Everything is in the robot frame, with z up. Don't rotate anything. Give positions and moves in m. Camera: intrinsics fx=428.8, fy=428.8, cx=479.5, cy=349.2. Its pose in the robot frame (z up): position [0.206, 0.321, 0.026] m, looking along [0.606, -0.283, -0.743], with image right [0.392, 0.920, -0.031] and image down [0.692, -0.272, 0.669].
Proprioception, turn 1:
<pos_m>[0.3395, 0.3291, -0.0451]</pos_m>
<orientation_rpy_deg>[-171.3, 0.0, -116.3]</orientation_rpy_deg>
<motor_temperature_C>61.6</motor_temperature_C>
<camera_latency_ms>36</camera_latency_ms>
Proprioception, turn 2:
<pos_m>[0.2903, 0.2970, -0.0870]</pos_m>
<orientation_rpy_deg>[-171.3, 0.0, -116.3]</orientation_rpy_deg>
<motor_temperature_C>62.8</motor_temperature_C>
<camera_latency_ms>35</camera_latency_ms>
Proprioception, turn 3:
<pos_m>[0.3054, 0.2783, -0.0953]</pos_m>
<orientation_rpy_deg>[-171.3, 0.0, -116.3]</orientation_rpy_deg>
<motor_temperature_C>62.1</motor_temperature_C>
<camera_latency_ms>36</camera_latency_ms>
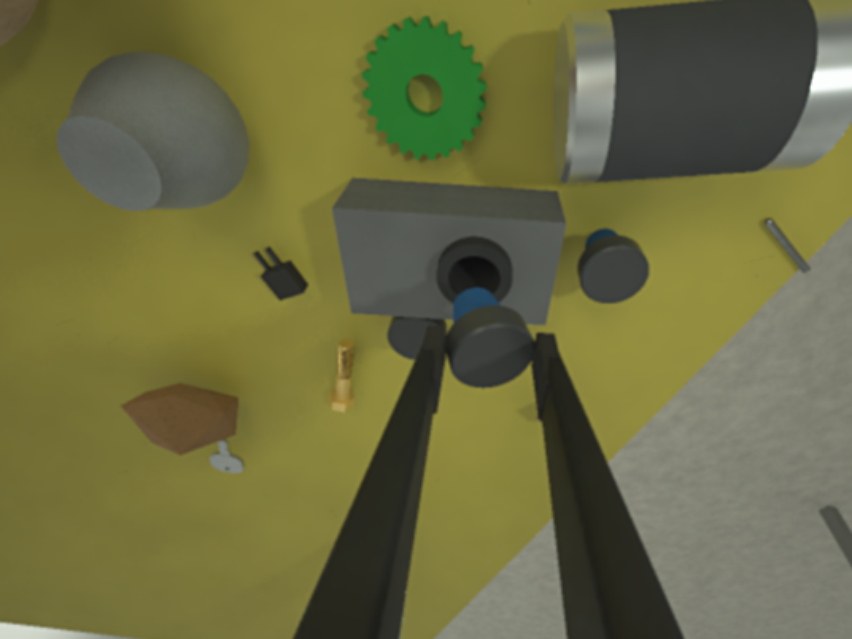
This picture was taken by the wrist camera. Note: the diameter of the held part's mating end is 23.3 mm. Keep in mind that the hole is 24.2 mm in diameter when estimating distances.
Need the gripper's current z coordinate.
-0.0953
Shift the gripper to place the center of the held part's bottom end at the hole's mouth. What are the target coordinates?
[0.3059, 0.2773, -0.1172]
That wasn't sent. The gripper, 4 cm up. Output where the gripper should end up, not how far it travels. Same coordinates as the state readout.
[0.3054, 0.2783, -0.0553]
